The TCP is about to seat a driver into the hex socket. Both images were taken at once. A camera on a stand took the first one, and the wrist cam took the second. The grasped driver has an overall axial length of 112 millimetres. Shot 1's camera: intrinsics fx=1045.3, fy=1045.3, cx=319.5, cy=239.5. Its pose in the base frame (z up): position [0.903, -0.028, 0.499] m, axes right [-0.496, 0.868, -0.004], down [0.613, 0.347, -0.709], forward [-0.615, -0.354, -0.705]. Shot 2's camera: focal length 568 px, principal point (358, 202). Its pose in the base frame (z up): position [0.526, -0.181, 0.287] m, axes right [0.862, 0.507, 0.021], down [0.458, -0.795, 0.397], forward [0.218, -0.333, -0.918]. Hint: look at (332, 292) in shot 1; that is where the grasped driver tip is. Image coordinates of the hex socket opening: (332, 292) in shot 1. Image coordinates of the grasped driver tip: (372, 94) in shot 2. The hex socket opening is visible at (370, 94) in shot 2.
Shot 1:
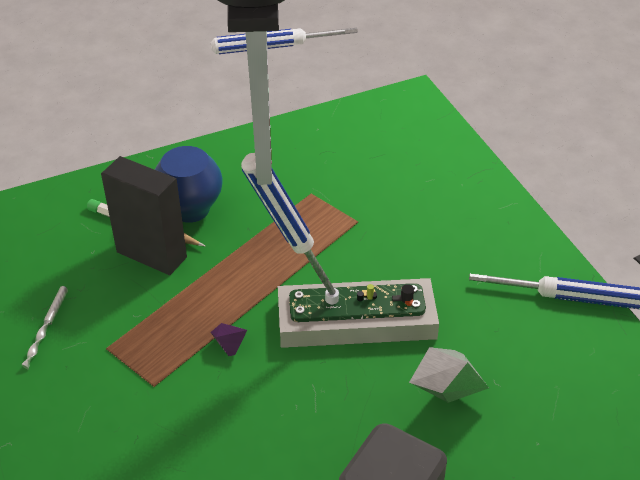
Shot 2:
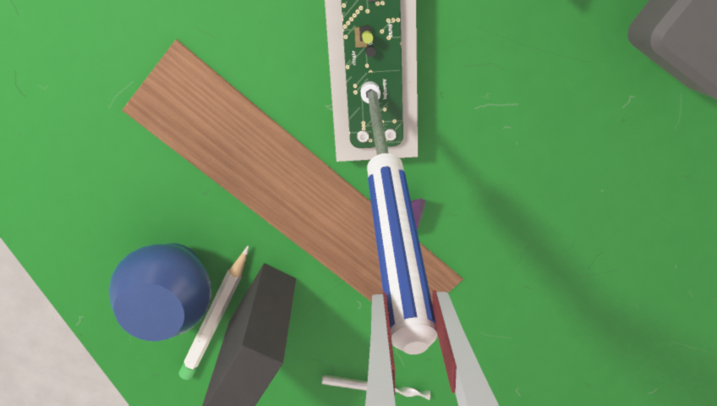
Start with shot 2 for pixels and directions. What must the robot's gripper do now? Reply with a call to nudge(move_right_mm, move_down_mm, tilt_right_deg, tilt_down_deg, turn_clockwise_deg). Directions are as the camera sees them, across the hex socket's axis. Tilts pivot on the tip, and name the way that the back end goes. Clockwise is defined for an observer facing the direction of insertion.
nudge(-0.6, 0.2, -3, -21, -1)
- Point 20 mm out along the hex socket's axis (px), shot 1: (332, 267)
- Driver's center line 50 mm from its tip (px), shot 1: (298, 236)
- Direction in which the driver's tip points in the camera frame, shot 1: [0.36, 0.61, 0.70]
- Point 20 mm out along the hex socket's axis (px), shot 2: (373, 106)
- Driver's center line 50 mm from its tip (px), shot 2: (387, 180)
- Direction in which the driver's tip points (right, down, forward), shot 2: [-0.08, -0.70, 0.71]
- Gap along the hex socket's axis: 1 mm
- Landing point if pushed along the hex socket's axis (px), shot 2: (372, 93)
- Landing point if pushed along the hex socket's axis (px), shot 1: (332, 293)
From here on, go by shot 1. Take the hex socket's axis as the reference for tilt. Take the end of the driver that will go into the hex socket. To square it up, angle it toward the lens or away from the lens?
Toward the lens
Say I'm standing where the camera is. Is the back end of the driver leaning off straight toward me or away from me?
Toward
